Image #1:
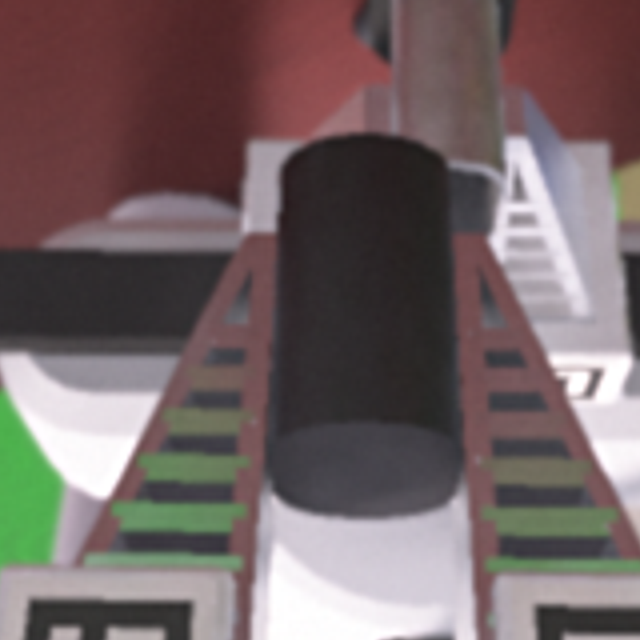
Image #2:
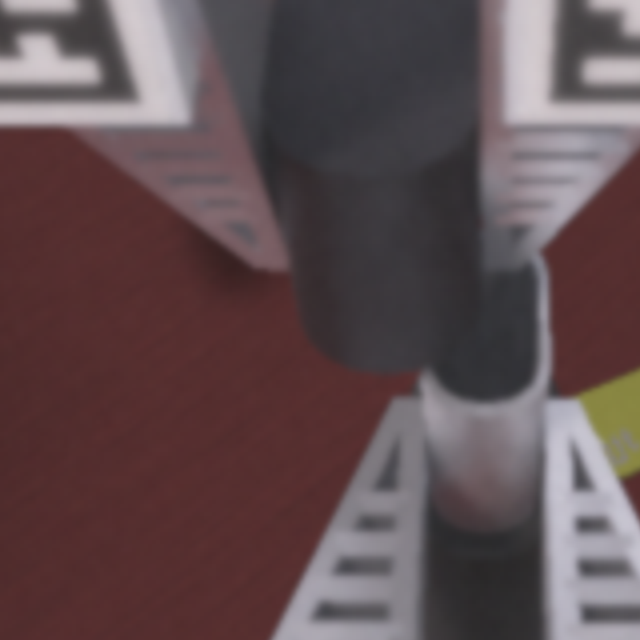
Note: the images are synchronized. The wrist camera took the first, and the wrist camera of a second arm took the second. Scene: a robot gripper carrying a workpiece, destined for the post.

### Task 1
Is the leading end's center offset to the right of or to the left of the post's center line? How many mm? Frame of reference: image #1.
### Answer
Left, 8.3 mm
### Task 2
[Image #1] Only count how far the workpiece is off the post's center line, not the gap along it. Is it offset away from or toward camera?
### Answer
Toward
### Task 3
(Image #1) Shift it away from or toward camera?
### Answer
Away
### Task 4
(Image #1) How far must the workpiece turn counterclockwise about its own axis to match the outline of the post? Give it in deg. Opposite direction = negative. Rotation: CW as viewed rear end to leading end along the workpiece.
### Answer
0.0
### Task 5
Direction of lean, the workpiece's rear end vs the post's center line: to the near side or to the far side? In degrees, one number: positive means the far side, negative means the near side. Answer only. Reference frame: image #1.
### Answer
-0.8
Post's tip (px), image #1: (449, 211)
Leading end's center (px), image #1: (364, 198)
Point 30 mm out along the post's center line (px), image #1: (460, 512)
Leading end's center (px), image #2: (391, 258)
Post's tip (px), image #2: (485, 318)
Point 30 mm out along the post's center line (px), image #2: (486, 95)
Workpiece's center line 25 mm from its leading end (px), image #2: (376, 67)
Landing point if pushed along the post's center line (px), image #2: (392, 268)
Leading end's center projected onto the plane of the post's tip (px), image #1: (364, 184)
